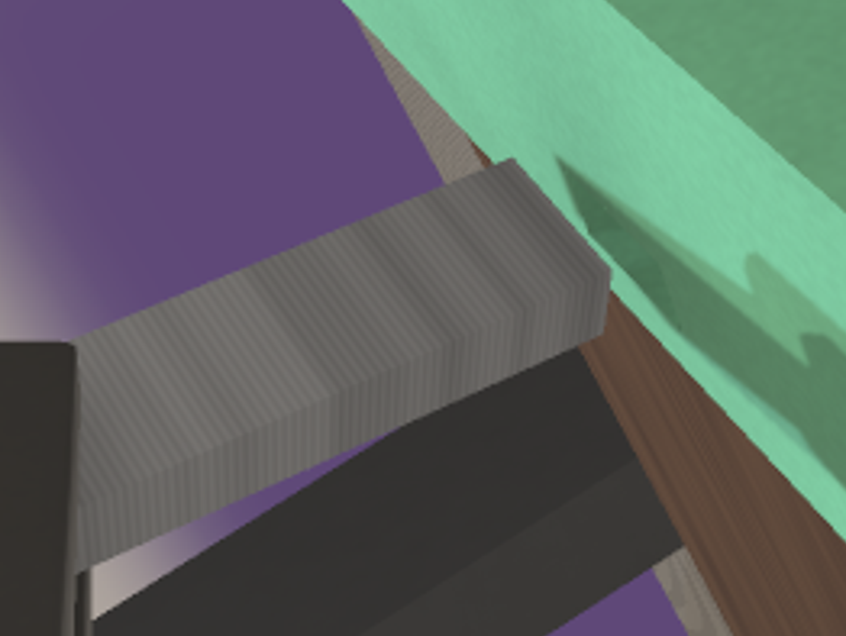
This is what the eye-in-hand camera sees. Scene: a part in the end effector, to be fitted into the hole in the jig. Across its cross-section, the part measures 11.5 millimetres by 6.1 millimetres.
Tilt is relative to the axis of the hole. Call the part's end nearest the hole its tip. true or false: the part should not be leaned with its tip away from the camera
true

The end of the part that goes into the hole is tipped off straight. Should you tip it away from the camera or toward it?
toward

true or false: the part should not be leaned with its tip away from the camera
true

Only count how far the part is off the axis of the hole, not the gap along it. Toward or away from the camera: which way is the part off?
Away from the camera

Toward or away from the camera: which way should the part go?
Toward the camera

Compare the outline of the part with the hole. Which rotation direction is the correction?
Counterclockwise

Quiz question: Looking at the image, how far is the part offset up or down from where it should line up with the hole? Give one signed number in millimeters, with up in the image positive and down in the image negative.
+2 mm

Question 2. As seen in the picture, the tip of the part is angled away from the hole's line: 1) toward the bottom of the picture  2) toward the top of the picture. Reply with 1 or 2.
1
